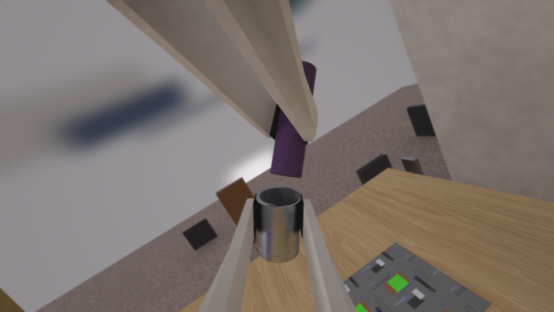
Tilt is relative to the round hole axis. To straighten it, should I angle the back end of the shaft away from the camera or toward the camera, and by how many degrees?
Toward the camera, 23.2 degrees
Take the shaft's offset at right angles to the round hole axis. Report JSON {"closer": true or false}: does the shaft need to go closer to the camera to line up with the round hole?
{"closer": true}
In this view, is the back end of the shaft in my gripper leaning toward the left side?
No
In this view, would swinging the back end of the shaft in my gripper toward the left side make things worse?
No
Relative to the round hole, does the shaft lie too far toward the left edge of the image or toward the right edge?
It lies too far toward the right edge.
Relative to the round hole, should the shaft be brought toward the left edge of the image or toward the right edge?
It should be brought toward the left edge.
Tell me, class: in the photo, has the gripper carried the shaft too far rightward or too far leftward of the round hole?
It has carried it too far rightward.
